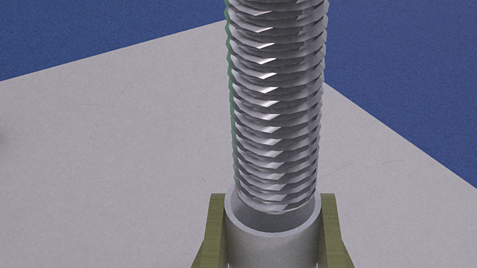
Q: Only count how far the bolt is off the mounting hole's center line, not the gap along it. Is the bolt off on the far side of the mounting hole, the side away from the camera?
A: No
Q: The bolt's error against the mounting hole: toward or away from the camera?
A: Toward
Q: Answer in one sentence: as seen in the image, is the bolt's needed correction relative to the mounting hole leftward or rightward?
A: Its needed correction is leftward.
